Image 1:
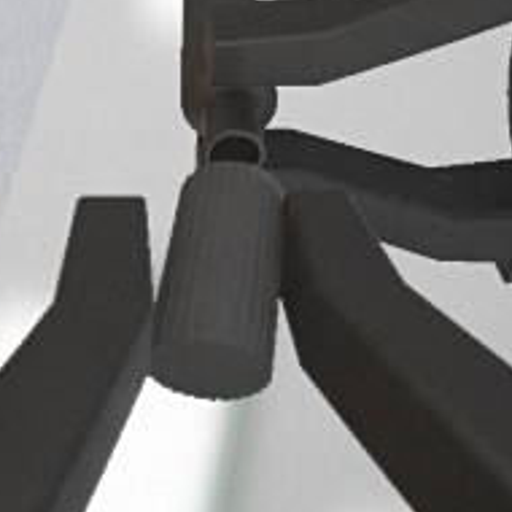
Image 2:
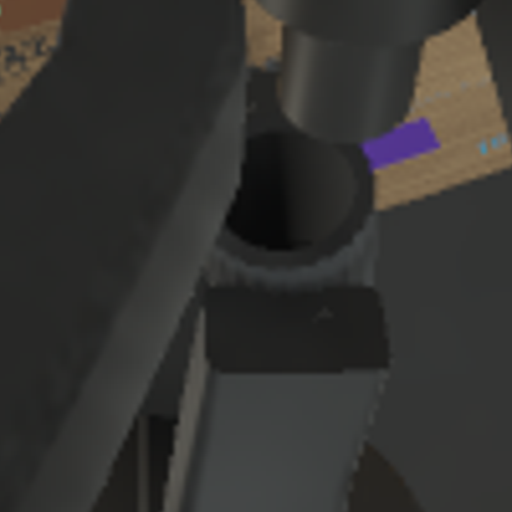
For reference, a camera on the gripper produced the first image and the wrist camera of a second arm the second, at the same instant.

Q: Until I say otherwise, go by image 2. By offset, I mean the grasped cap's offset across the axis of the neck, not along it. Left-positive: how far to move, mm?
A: -3.8 mm
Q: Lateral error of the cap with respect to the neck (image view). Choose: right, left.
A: Left
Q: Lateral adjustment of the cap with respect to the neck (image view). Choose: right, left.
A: Right
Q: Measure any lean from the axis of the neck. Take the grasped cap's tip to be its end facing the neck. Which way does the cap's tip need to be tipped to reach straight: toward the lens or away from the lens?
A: Away from the lens, by 8.8°.
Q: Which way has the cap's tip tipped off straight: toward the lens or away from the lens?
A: Toward the lens, by 8.8°.
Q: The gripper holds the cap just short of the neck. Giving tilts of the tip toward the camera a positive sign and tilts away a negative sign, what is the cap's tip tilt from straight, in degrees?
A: +8.8°
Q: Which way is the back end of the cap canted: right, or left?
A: It's canted right.
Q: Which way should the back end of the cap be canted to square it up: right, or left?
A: It should be canted left.
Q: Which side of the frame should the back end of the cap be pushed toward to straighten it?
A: Left
